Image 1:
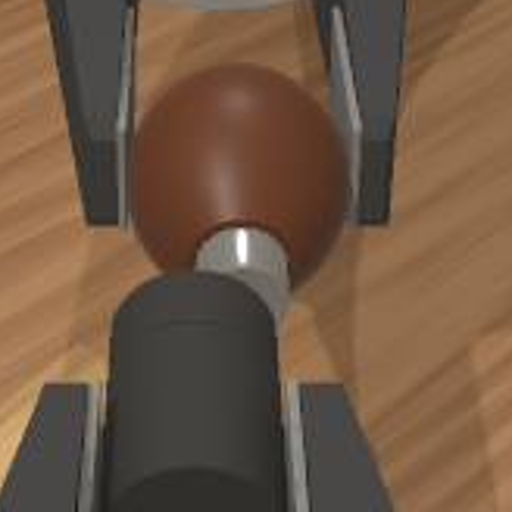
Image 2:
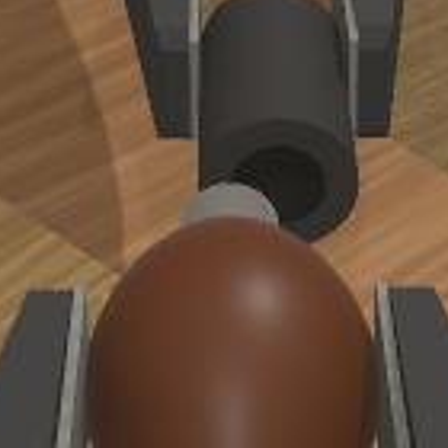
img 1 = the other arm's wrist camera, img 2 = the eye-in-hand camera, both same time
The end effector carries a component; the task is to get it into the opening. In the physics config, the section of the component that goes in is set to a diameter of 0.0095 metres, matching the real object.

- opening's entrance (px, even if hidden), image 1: (193, 337)
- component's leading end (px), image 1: (243, 305)
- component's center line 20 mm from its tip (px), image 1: (237, 183)
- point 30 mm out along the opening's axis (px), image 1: (193, 154)
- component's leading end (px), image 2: (229, 220)
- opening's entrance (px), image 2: (278, 185)
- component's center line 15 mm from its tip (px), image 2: (231, 336)
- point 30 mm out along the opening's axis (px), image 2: (292, 425)
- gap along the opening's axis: 4.9 mm
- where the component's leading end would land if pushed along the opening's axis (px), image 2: (229, 187)
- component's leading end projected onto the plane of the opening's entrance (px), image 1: (244, 339)
